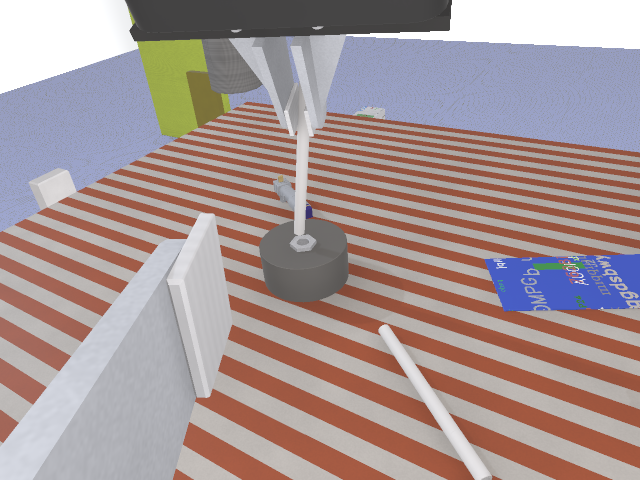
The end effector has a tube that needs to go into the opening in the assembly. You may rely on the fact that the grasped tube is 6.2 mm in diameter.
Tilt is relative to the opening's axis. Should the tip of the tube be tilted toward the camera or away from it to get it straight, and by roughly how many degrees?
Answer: Toward the camera, 2°

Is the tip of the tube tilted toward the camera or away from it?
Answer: away

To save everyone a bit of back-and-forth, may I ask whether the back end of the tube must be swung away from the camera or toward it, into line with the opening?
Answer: Away

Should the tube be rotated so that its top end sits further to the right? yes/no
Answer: no

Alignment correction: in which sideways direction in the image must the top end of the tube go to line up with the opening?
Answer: Left

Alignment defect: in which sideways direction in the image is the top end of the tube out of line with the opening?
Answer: Right

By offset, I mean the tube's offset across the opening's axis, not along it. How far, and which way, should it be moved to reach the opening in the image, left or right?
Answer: 1.5 mm right

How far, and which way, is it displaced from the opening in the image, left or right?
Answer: 1.5 mm left

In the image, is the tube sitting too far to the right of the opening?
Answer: No
